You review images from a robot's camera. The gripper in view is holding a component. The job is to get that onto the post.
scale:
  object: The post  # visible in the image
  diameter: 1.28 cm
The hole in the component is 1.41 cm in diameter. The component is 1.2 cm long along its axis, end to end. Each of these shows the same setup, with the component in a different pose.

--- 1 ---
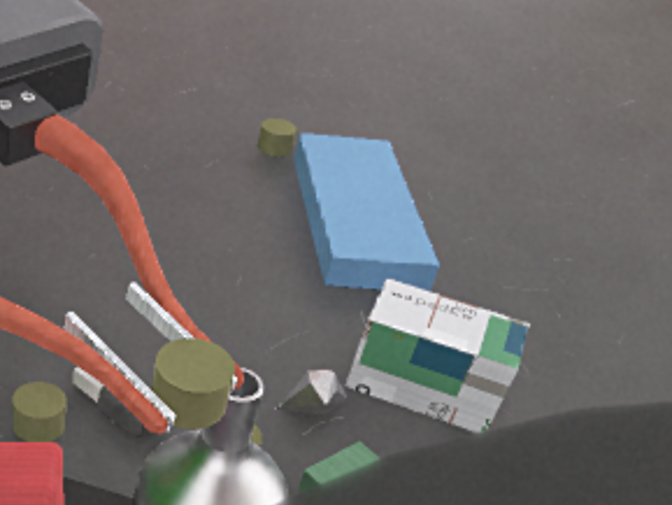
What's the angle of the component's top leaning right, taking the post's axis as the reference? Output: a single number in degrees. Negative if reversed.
1

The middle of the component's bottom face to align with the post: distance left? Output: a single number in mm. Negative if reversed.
-10.8
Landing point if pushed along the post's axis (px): (186, 409)

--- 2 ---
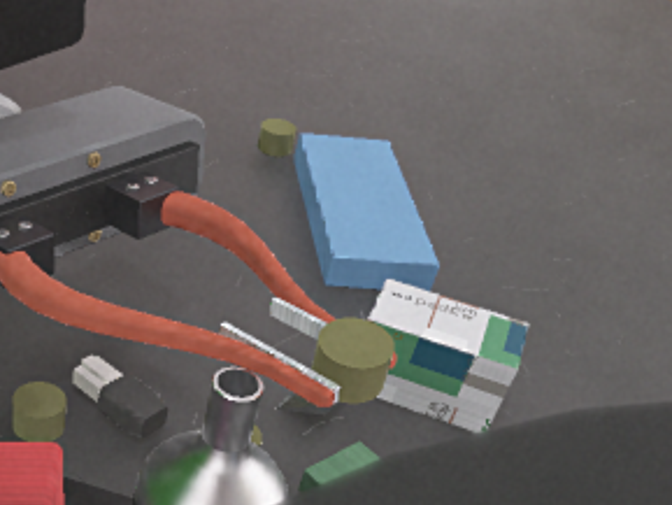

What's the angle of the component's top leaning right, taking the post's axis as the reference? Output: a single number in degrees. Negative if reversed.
-4

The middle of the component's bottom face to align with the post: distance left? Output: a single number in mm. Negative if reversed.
25.3
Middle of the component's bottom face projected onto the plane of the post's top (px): (346, 381)

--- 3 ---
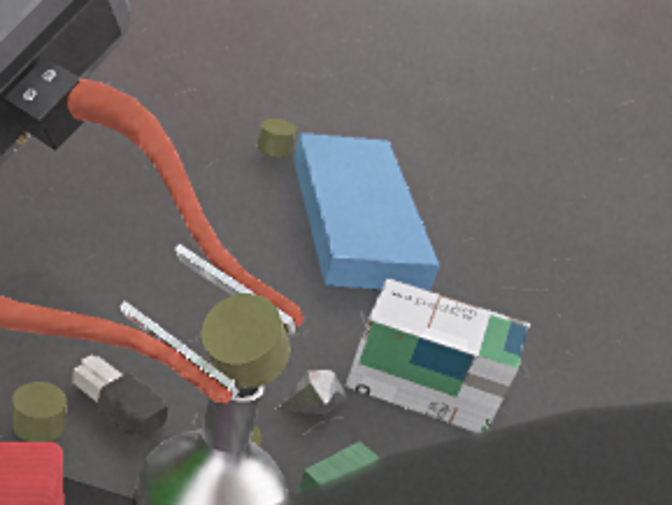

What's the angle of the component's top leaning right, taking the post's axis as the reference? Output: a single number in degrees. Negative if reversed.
-18

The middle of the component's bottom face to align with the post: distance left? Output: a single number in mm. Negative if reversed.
1.6
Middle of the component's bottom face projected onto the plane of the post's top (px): (242, 394)

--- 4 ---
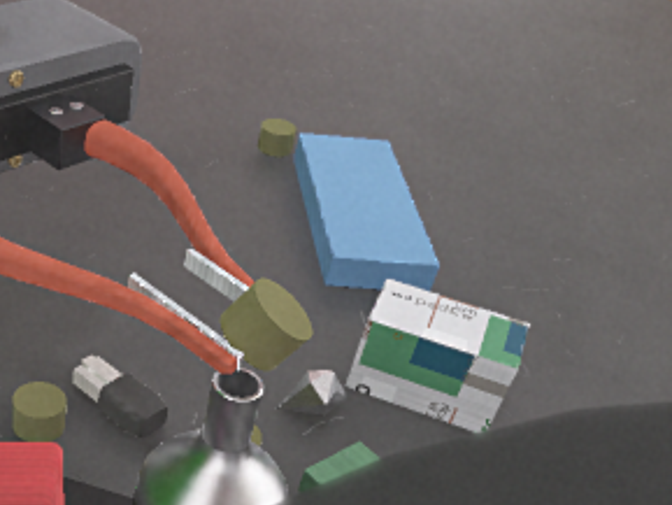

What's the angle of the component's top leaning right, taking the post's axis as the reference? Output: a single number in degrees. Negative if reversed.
32
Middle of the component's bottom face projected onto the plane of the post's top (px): (238, 383)

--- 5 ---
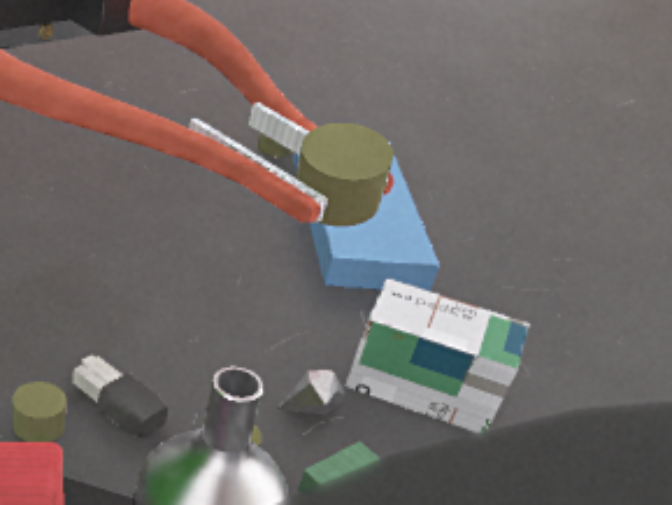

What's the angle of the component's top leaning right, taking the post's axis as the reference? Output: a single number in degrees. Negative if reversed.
-2

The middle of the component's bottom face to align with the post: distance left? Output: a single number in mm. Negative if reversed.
10.9
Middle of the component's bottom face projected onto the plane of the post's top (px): (283, 384)

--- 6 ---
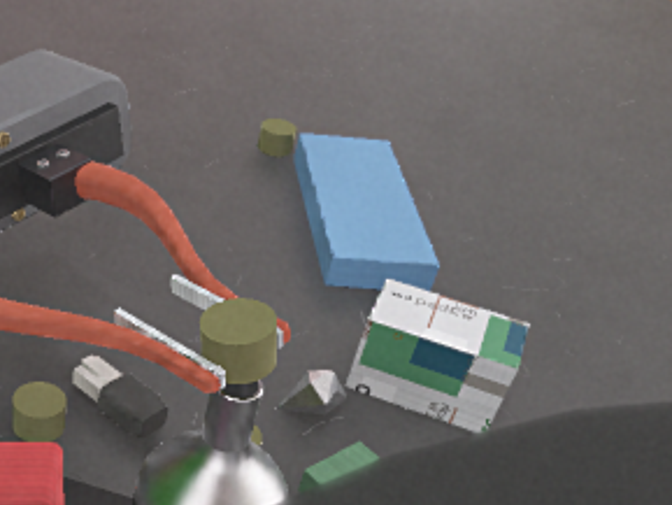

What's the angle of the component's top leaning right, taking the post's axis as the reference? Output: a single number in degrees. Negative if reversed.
-11

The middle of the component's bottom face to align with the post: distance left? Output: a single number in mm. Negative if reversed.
-0.9
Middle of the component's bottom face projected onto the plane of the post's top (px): (235, 379)

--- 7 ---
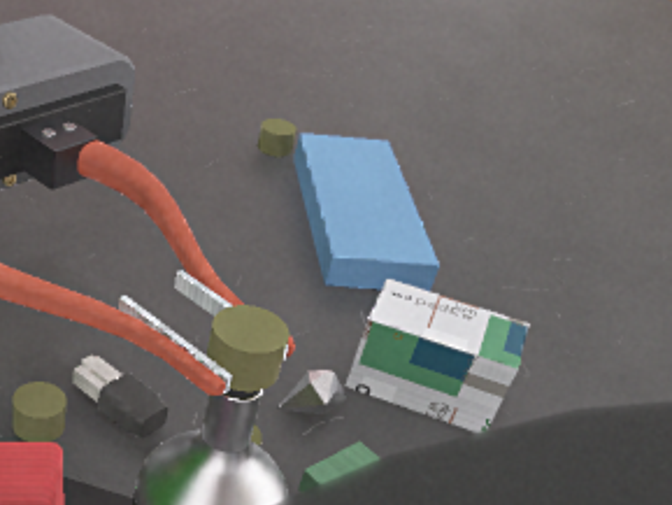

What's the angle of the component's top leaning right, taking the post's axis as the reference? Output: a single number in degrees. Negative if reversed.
0

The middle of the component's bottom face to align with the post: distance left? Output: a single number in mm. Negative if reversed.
0.0
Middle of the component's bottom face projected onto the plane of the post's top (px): (238, 383)

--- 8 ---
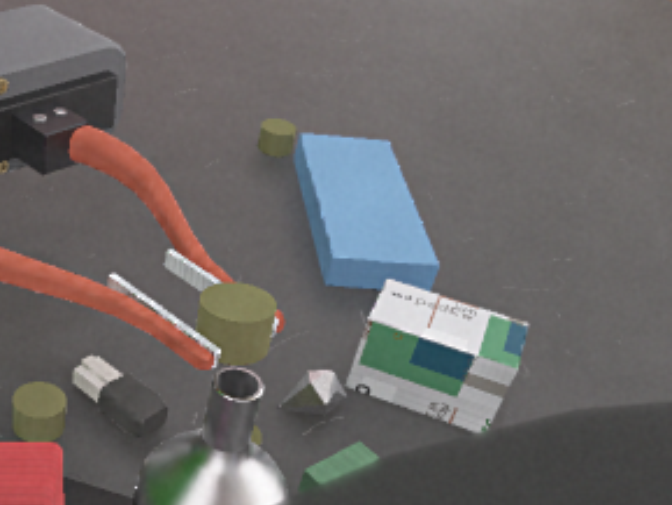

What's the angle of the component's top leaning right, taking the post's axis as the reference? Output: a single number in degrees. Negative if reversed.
-3

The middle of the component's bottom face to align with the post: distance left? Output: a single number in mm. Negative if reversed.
-3.6
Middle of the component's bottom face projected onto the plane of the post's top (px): (225, 373)
